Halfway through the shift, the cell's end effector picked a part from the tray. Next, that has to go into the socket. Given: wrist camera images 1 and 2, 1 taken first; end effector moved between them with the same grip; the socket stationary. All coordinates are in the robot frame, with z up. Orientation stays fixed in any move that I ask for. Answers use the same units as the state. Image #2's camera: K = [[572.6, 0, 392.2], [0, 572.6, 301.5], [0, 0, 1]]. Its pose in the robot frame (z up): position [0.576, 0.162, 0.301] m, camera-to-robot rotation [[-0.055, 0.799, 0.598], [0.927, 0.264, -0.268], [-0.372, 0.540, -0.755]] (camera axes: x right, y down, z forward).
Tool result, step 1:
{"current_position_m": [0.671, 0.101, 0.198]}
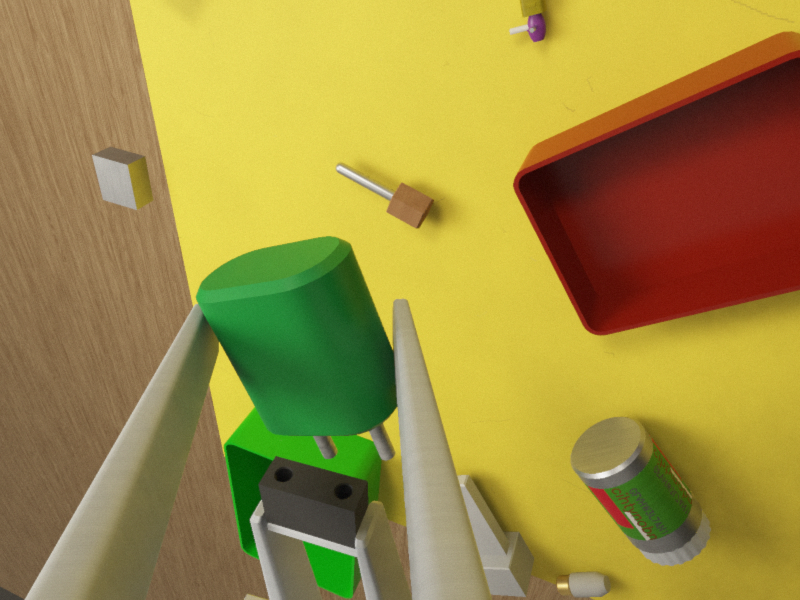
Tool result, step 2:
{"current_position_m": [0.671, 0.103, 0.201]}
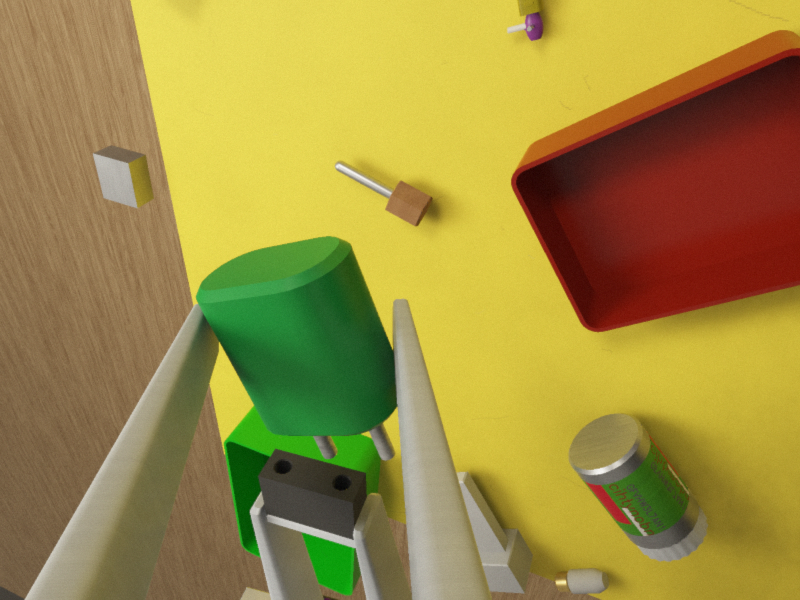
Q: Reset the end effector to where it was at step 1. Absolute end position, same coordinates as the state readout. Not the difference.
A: [0.671, 0.101, 0.198]

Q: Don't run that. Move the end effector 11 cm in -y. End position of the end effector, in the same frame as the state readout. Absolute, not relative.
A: [0.671, -0.007, 0.201]
